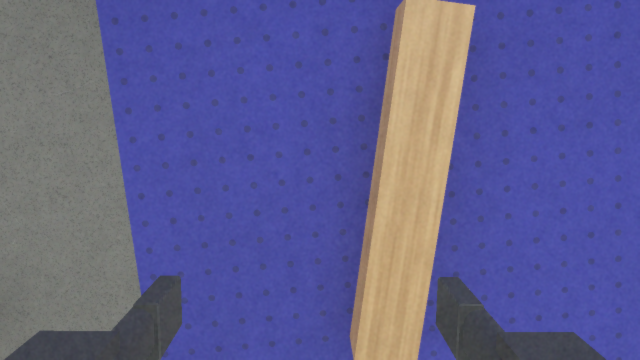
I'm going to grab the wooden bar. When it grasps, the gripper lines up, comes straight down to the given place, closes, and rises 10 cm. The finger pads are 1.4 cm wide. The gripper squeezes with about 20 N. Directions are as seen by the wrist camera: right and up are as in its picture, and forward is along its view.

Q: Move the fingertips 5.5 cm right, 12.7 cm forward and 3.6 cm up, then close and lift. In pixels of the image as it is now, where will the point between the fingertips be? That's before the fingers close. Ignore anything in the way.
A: (407, 185)

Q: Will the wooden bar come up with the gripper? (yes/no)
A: yes

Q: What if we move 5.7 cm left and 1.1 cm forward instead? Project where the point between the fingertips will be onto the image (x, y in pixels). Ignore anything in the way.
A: (148, 292)

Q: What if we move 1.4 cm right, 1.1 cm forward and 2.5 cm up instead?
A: (350, 222)

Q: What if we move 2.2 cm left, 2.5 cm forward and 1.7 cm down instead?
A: (253, 330)
